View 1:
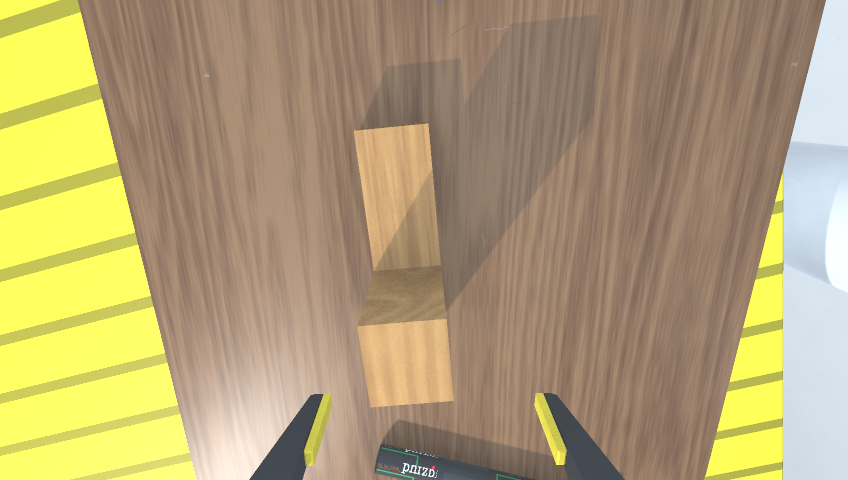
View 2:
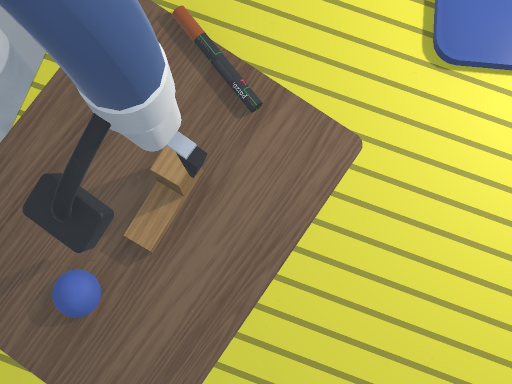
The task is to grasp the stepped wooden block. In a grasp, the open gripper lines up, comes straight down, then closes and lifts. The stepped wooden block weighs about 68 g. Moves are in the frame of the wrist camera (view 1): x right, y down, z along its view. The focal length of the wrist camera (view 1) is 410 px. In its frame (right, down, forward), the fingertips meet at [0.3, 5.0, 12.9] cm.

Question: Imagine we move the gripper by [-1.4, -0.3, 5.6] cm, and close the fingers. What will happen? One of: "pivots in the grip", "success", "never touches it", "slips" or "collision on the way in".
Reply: success

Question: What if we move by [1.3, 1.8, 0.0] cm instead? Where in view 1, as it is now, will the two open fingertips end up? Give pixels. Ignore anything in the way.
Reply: [371, 454] and [574, 454]

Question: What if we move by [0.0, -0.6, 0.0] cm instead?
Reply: [332, 380] and [534, 380]
